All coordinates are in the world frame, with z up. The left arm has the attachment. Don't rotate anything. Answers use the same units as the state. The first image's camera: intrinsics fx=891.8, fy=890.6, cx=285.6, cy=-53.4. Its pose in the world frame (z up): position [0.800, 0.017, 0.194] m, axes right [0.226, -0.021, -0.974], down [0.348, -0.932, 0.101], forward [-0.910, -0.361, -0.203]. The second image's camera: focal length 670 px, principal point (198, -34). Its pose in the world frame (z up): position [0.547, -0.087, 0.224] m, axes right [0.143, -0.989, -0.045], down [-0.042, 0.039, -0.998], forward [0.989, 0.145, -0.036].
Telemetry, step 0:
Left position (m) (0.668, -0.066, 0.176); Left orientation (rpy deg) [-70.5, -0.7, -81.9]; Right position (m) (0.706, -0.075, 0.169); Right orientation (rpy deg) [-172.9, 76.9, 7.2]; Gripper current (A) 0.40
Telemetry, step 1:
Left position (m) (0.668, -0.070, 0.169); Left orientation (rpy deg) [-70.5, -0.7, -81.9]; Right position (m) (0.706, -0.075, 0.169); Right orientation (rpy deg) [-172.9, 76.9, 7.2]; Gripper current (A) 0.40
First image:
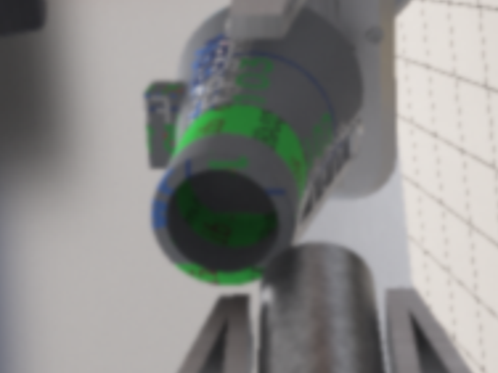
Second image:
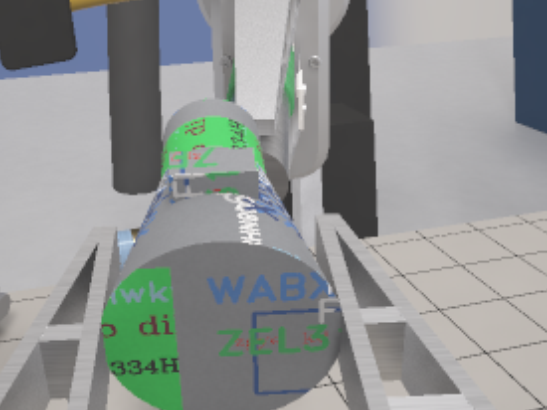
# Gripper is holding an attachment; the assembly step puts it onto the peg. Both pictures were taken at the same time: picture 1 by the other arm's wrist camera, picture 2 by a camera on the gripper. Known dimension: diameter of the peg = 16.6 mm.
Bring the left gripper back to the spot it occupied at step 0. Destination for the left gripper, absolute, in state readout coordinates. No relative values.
(0.668, -0.066, 0.176)
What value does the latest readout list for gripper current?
0.40 A
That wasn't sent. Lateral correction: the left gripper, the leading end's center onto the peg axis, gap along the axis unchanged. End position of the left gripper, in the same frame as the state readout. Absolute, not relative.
(0.671, -0.078, 0.156)
